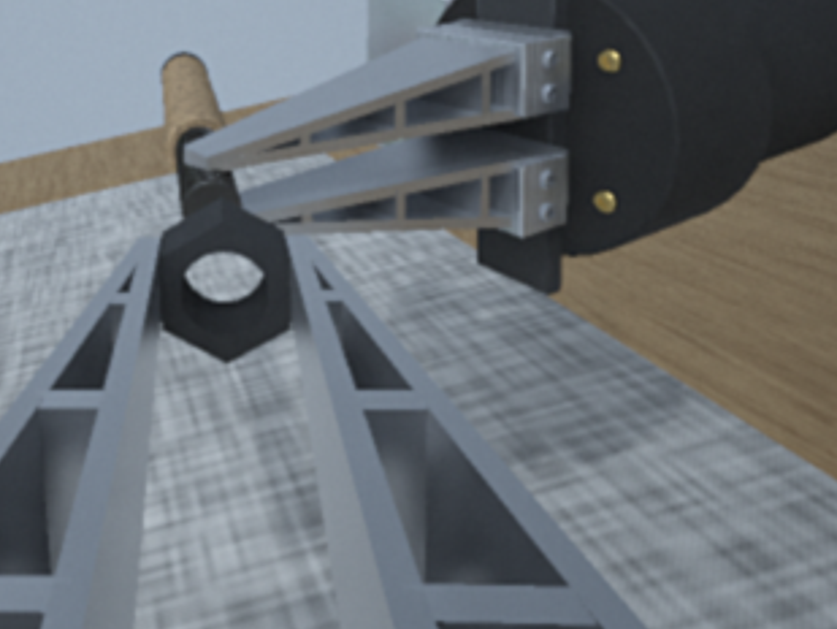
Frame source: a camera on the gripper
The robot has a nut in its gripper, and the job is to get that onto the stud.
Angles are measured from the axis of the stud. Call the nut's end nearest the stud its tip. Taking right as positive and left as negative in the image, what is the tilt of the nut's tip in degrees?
4.6°
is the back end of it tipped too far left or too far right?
left
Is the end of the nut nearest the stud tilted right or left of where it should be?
right
